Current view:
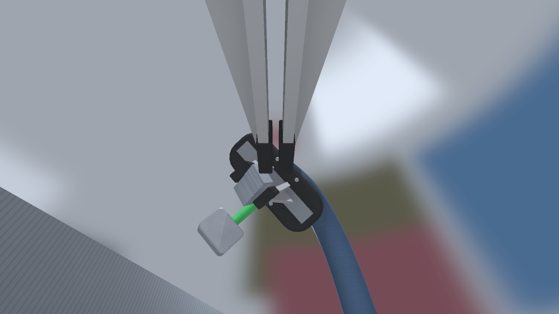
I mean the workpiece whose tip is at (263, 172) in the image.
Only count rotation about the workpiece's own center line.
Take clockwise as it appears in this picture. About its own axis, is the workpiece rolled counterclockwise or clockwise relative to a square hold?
Clockwise
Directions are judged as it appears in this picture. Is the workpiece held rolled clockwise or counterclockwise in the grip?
Clockwise
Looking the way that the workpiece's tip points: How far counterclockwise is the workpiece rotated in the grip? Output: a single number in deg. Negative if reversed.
18
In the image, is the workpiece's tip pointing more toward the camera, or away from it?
Toward
